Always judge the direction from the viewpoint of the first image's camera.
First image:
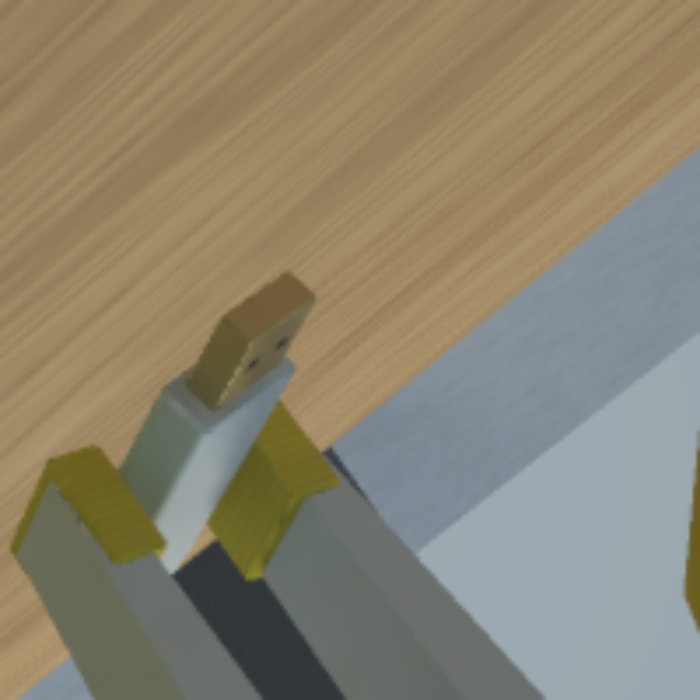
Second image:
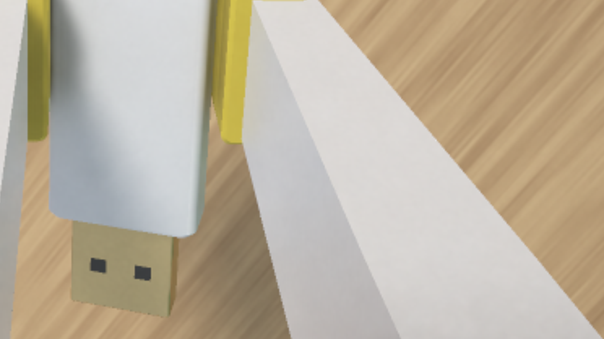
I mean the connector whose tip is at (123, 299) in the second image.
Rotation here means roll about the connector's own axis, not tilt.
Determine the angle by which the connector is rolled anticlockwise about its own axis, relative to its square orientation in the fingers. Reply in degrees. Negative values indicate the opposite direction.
15
